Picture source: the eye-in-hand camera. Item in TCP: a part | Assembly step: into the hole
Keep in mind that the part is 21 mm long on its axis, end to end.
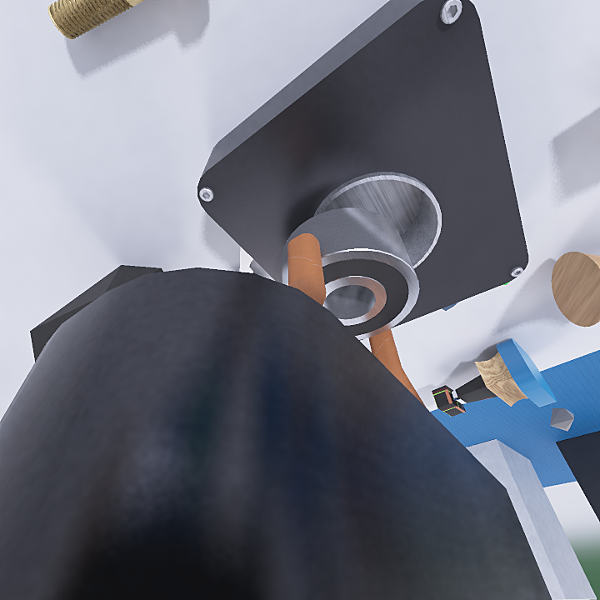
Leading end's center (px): (341, 261)
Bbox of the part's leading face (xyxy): [281, 208, 402, 301]
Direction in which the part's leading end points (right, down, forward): [-0.04, -0.74, 0.67]
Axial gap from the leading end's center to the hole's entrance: 5.3 mm
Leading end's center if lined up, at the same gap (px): (376, 247)
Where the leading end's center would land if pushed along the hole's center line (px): (340, 252)
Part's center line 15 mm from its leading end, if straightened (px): (346, 289)

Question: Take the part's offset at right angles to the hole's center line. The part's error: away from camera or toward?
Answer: Away from the camera.

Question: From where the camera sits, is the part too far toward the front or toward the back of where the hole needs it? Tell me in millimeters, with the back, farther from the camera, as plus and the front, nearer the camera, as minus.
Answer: +2.2 mm

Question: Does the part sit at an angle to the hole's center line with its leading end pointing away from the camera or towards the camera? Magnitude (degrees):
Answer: 2° towards
